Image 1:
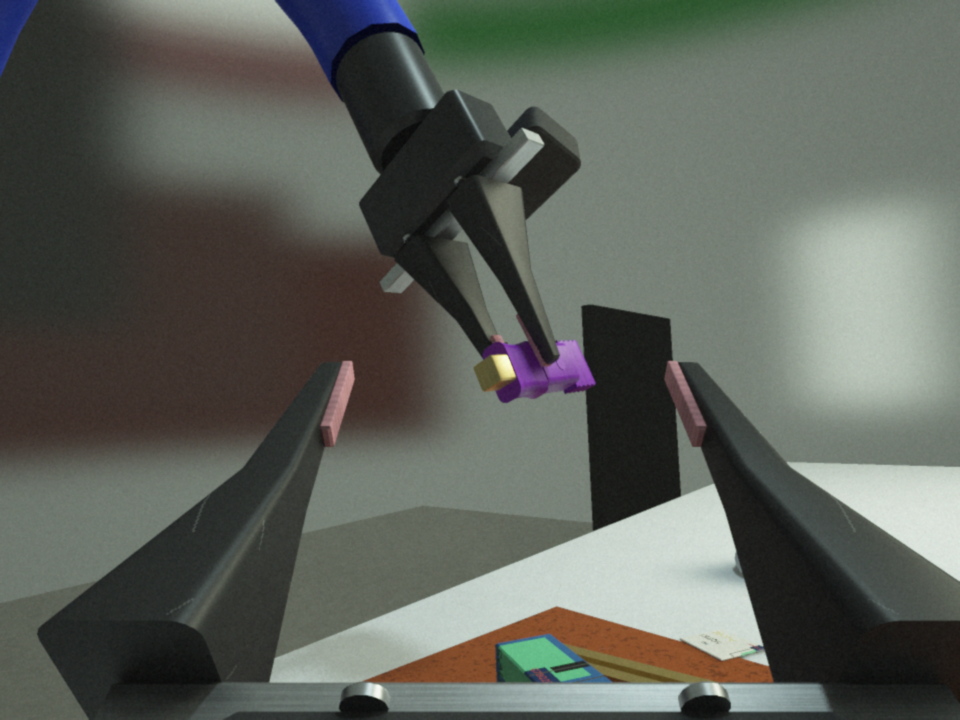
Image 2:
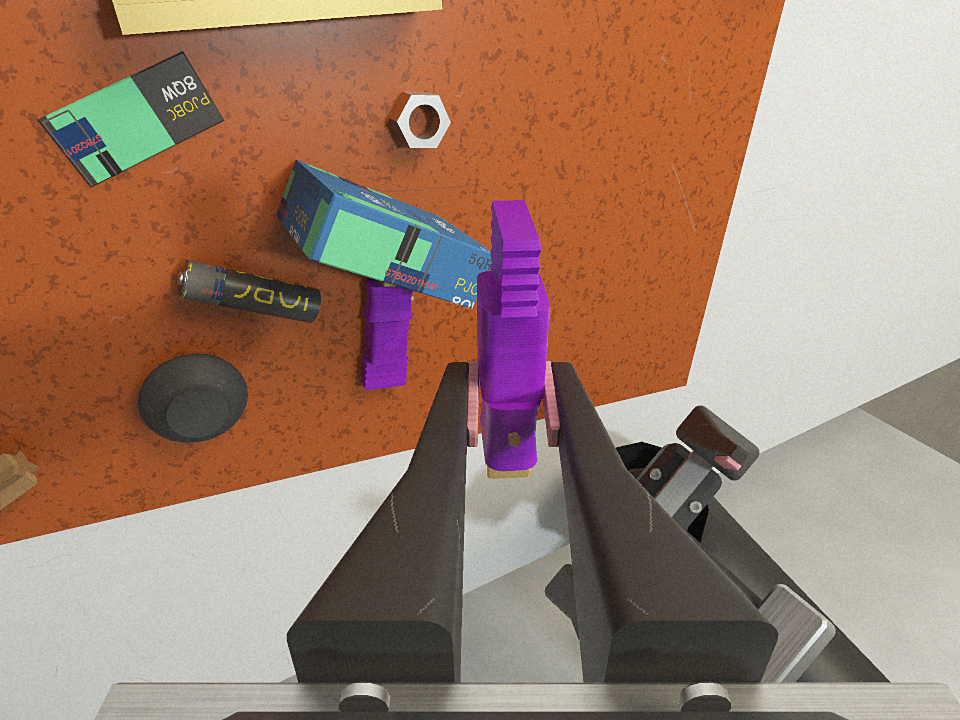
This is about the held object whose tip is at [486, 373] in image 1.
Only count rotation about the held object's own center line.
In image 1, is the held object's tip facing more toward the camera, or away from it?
Toward

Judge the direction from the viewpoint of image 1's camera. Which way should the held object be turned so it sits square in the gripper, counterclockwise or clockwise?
Counterclockwise

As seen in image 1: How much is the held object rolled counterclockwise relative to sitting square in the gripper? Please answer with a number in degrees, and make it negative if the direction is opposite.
-5

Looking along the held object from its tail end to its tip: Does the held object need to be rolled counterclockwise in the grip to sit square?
No

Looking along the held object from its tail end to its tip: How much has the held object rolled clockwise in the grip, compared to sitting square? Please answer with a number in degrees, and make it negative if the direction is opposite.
-5

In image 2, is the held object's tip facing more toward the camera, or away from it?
Away
